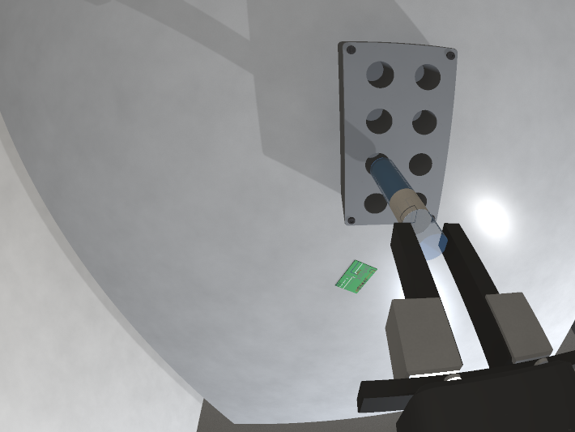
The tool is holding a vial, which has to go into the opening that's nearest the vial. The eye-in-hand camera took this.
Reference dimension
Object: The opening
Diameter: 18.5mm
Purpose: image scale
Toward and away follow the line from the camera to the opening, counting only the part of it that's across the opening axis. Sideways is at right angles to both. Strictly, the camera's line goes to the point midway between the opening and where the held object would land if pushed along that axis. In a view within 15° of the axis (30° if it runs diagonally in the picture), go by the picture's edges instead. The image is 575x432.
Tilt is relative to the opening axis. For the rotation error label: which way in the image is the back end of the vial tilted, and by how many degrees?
Right, 6°
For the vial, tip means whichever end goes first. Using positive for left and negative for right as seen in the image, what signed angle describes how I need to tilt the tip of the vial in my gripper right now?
-6°
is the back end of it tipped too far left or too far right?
right
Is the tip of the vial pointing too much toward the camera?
Yes
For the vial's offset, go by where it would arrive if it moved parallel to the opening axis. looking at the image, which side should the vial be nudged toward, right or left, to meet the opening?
left
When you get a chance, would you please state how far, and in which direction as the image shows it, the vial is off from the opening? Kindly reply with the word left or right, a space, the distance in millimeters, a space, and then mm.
right 1.7 mm
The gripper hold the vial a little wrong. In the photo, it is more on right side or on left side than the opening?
Right side
